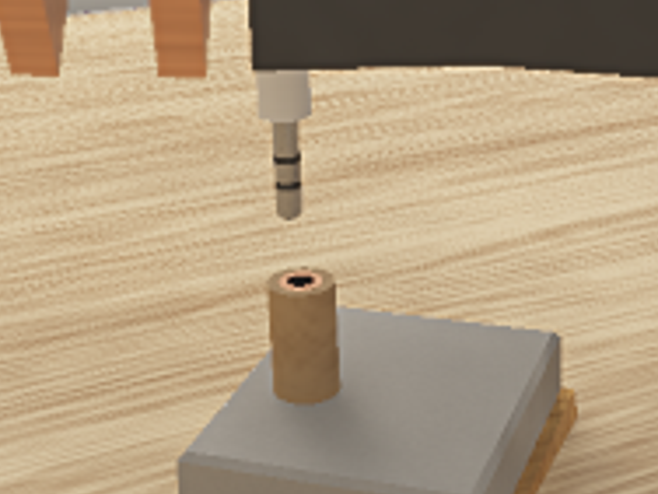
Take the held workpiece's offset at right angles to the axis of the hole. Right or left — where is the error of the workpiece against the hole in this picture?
Left
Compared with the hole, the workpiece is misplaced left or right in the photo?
Left
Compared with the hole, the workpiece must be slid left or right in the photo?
Right
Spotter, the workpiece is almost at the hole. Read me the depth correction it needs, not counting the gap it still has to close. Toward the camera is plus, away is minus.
+3.1 mm
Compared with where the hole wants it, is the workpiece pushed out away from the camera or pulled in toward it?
Pushed out
